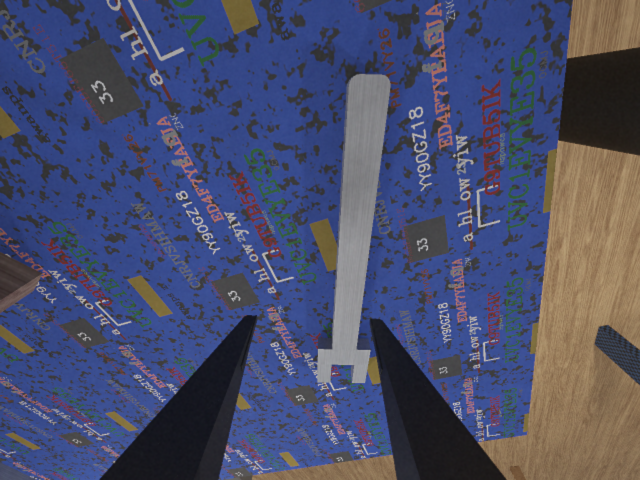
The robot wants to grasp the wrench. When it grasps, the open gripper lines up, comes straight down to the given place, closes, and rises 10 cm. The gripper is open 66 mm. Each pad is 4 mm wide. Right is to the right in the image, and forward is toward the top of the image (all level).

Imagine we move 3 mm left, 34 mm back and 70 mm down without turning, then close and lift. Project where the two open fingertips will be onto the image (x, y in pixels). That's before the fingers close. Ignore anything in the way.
[275, 286] and [349, 288]

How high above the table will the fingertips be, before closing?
9 mm

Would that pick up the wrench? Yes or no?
No
